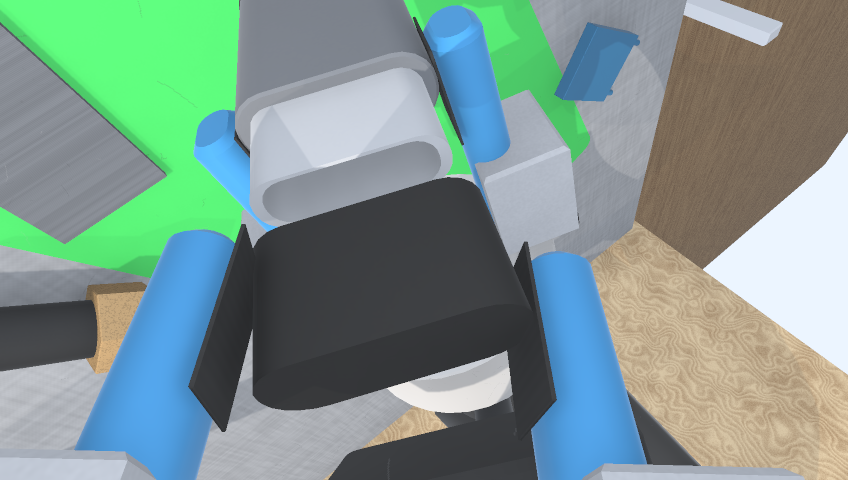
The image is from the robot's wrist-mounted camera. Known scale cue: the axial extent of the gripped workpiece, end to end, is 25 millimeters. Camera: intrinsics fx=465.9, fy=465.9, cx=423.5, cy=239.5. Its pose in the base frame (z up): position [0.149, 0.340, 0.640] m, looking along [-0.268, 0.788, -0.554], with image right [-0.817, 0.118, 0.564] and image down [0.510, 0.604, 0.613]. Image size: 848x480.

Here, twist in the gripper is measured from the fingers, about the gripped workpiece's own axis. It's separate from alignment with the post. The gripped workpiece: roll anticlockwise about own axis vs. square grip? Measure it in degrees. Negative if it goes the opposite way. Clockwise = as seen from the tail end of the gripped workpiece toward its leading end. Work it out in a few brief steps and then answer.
Across its leading end, its midline runs from [259, 265] to [482, 198]
Square in the fingers, that would run from [248, 244] to [480, 220]
So it's rolled about 17° anticlockwise
Answer: 17
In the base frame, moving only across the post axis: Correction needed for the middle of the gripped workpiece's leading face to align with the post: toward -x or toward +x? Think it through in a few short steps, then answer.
Move to the right ≈ -1.3 mm, along [-0.93, 0.09, 0.37]
Move further from the camera ≈ -4.6 mm, along [0.08, 1.00, -0.03]
x: -1.3 × -0.93 + -4.6 × 0.08 = 0.8 mm
Answer: +x
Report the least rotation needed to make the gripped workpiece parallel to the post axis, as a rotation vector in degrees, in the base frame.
[0, 0, 0]
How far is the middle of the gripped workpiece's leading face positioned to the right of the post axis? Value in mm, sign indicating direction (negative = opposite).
1.3
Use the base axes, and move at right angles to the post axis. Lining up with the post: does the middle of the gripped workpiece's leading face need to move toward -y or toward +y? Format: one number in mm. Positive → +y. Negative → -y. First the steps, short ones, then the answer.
Move to the right ≈ -1.3 mm, along [-0.93, 0.09, 0.37]
Move further from the camera ≈ -4.6 mm, along [0.08, 1.00, -0.03]
y: -1.3 × 0.09 + -4.6 × 1.0 = -4.7 mm
Answer: -4.7
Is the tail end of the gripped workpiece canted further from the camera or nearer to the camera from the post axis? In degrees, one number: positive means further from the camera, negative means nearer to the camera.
0
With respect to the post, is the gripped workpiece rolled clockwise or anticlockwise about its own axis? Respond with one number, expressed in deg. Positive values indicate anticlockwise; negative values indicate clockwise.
0
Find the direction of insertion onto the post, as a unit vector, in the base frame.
[-0.37, 0.00, -0.93]
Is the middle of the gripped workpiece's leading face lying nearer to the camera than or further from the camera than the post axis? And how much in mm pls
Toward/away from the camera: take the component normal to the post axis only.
4.6 mm further
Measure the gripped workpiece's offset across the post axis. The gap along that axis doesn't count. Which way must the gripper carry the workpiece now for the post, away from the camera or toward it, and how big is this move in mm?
Toward the camera, 4.6 mm.
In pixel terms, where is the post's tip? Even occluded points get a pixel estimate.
[353, 183]
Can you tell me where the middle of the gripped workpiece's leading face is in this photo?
[370, 232]
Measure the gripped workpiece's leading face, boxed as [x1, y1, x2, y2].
[253, 177, 482, 280]
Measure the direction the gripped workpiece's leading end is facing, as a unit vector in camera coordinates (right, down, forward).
[-0.22, -0.76, 0.61]
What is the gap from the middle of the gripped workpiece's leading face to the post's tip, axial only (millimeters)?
7.8
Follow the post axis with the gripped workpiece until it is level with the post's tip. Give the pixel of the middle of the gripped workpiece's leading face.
[364, 200]
